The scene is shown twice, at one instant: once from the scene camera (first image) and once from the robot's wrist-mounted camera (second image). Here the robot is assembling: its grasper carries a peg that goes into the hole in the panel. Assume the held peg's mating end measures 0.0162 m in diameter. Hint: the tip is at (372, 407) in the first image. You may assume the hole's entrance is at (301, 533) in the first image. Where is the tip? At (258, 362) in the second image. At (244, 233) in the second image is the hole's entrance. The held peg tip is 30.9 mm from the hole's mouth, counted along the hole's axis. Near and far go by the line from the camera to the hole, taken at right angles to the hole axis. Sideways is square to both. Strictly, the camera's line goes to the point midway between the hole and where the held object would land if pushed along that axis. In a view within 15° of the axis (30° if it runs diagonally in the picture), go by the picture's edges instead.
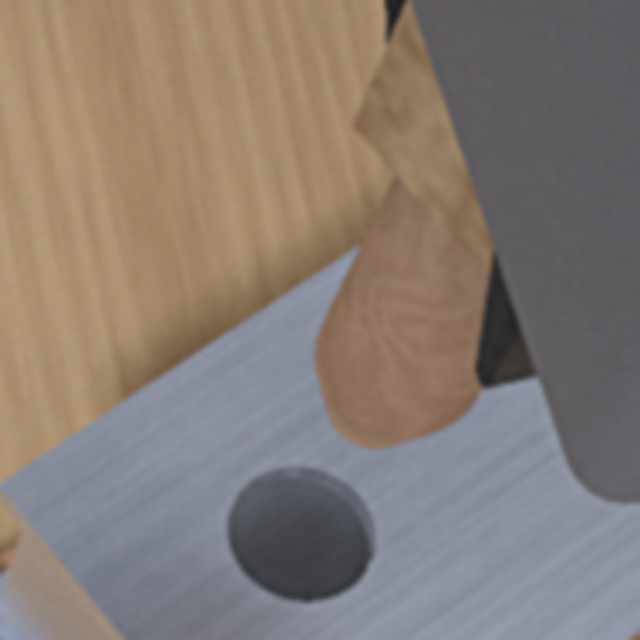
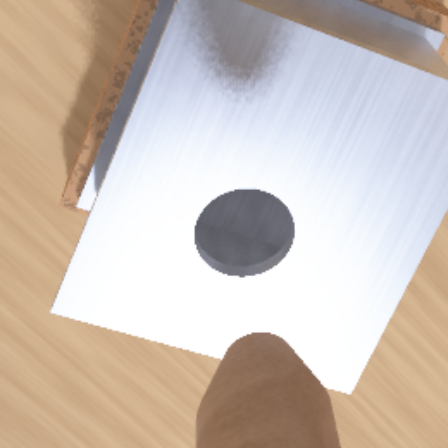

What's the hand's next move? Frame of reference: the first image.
It's lined up and straight, so slide it straight in.
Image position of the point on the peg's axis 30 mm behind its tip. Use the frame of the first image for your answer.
(461, 252)
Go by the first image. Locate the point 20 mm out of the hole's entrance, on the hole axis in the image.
(345, 456)
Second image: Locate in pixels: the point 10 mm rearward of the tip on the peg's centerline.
(264, 420)
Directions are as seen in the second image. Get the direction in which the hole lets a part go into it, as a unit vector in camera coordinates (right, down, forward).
[-0.13, -0.31, 0.94]
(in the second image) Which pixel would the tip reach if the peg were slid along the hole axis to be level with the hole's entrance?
(244, 233)
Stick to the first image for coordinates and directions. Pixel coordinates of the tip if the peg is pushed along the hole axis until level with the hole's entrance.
(301, 532)
